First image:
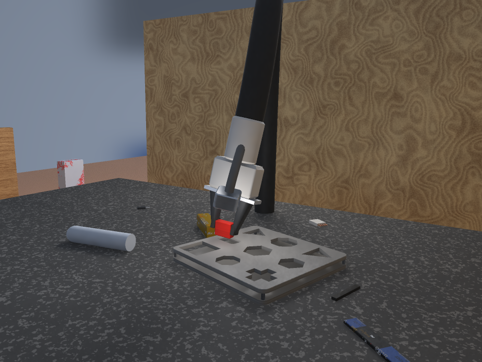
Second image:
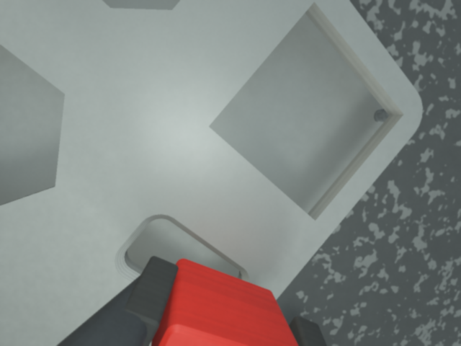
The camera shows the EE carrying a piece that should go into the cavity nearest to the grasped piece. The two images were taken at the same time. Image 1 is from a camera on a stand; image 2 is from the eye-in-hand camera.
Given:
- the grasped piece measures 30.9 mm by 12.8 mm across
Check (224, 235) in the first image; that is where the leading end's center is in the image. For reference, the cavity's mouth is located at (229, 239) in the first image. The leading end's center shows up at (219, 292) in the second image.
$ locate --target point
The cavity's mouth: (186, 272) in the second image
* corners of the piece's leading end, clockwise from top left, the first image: (214, 234), (218, 233), (233, 237), (229, 238)
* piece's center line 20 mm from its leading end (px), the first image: (224, 224)
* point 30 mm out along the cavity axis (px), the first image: (229, 222)
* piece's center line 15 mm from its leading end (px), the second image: (226, 335)
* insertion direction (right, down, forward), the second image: [-0.20, -0.15, 0.97]
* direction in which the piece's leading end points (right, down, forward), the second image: [-0.15, -0.13, 0.98]
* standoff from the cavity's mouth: 4.7 mm
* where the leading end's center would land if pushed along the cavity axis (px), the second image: (217, 282)
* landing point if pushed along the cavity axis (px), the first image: (224, 238)
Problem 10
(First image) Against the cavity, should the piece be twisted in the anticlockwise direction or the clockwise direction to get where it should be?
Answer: clockwise
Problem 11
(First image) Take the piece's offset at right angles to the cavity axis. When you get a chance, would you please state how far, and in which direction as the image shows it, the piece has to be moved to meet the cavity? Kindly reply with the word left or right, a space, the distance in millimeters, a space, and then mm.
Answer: right 8.5 mm
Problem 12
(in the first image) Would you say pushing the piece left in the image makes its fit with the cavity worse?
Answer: Yes
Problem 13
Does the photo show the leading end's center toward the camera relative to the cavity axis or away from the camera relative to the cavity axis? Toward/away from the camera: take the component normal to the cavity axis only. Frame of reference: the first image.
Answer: away
